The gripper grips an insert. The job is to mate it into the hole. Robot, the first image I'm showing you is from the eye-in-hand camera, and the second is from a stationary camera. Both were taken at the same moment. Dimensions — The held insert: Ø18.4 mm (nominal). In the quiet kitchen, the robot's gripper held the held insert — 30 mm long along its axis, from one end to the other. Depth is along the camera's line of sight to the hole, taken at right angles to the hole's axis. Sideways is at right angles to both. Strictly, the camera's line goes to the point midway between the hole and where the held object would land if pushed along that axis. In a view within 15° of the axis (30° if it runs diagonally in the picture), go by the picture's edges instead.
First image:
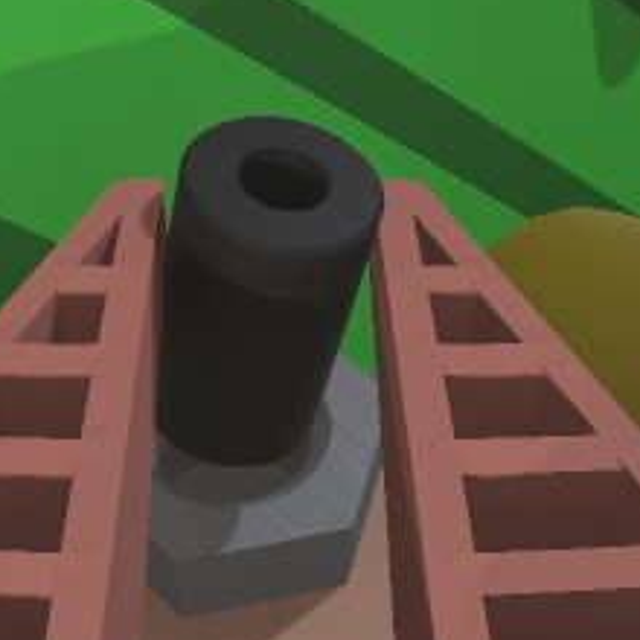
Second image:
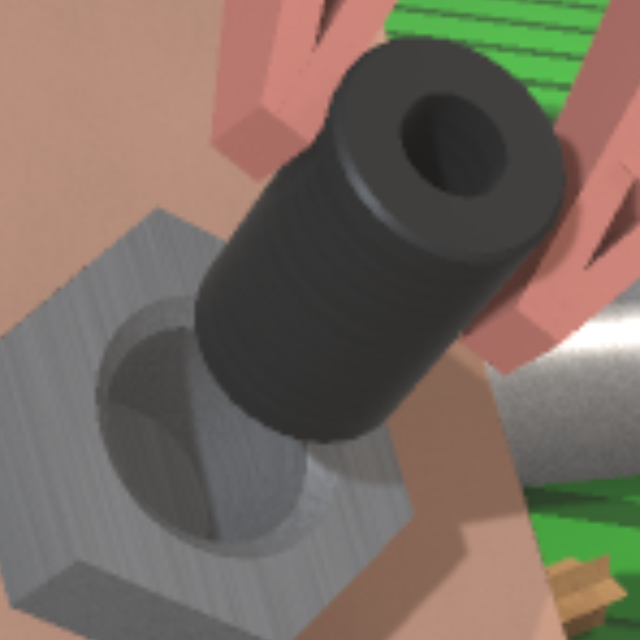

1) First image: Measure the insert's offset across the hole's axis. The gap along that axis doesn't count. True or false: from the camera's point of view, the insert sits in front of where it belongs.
True
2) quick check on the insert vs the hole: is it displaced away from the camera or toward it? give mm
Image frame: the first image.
toward the camera, 4.3 mm
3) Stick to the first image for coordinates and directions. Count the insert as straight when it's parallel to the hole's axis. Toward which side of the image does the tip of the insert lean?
Left
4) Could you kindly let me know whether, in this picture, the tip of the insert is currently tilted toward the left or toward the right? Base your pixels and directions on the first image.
The tip is tilted toward the left.
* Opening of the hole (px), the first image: [230, 424]
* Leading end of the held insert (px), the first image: [229, 395]
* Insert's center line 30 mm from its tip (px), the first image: [283, 180]
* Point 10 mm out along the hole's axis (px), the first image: [228, 367]
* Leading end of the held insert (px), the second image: [303, 338]
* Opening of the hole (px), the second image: [220, 426]
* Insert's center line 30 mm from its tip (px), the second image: [453, 146]
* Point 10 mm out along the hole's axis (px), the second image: [282, 382]
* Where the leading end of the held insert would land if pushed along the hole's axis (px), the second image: [238, 385]
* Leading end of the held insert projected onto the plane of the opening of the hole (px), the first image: [231, 455]
